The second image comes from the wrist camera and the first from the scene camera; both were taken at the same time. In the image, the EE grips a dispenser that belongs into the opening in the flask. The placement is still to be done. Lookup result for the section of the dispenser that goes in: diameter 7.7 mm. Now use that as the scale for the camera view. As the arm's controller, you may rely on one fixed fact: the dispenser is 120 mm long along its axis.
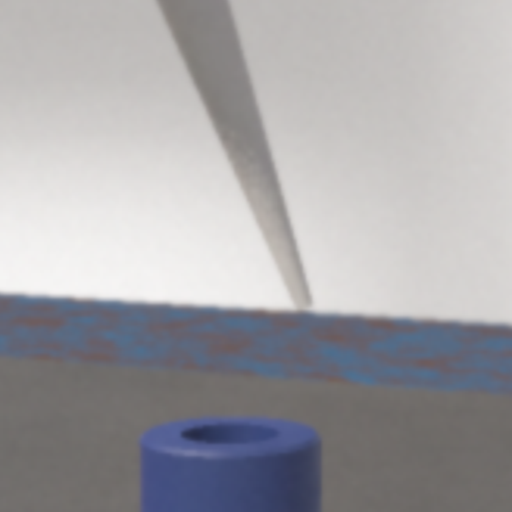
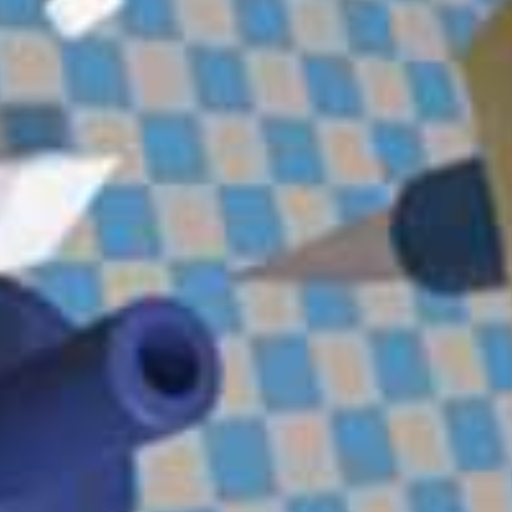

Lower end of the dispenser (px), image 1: [305, 307]
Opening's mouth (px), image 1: [229, 433]
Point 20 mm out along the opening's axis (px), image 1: [226, 197]
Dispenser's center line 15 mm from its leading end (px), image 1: [244, 140]
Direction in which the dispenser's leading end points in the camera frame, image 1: [0.35, 0.92, 0.17]
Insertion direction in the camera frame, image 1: [0.03, 0.98, 0.22]
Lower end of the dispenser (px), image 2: [238, 279]
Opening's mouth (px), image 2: [168, 360]
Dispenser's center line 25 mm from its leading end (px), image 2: [347, 254]
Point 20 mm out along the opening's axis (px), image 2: [282, 308]
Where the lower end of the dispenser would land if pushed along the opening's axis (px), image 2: [184, 306]
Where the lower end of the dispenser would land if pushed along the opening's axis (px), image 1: [306, 426]
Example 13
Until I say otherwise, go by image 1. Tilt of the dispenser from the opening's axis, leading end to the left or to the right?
Right
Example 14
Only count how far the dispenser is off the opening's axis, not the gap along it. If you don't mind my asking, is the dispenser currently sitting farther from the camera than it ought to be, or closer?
farther
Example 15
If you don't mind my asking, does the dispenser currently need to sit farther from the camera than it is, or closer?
closer
